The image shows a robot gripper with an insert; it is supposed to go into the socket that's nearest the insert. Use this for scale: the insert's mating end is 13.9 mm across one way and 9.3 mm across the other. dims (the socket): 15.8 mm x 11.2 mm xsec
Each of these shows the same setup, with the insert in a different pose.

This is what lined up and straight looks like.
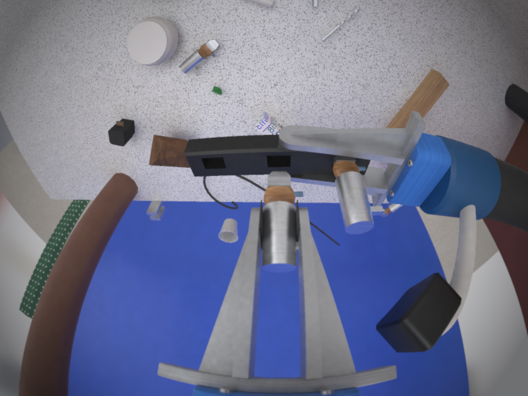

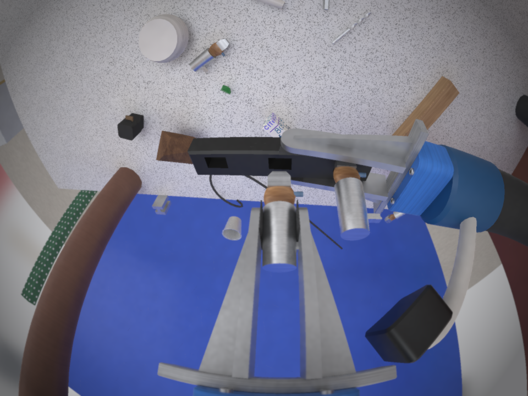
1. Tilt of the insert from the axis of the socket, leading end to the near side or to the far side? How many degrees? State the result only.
Far side, 0.3 degrees

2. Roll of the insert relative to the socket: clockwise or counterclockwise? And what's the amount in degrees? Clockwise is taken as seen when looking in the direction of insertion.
0.0 degrees

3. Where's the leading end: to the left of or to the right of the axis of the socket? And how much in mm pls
Left, 0.2 mm

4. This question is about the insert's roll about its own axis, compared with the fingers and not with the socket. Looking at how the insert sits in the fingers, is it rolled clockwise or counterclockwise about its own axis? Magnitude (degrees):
0.0 degrees

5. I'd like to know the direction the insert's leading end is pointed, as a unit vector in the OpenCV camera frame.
[0.03, -0.82, 0.57]

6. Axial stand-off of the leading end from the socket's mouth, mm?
11.5 mm

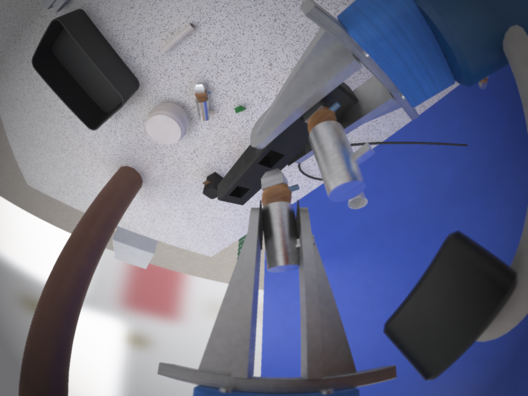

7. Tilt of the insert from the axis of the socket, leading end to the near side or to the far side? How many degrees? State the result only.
Far side, 2.0 degrees

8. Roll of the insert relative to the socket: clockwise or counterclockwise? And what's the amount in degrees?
Clockwise, 31.1 degrees

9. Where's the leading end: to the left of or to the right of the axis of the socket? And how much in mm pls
Right, 0.2 mm

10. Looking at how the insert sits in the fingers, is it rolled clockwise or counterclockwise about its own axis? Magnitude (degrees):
Counterclockwise, 22.0 degrees

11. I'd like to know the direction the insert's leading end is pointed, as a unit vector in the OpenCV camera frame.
[-0.07, -0.85, 0.51]

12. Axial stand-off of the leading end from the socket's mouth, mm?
11.4 mm

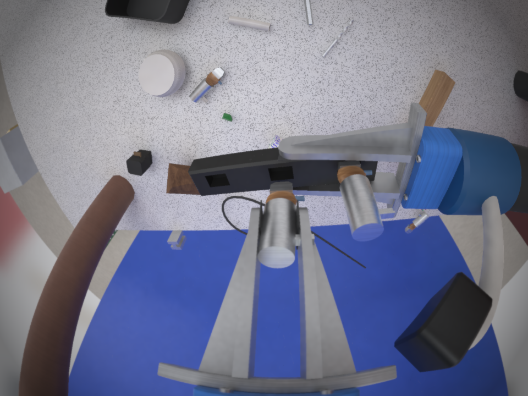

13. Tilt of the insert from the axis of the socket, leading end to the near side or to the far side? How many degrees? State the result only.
Far side, 11.0 degrees

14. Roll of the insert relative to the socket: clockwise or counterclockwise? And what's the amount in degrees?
Clockwise, 2.3 degrees

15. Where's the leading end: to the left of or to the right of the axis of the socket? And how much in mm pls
Right, 0.9 mm

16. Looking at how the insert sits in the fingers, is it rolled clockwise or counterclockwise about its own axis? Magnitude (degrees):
Counterclockwise, 5.0 degrees

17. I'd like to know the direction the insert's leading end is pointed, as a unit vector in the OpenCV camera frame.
[0.11, -0.59, 0.80]

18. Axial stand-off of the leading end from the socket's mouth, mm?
4.0 mm
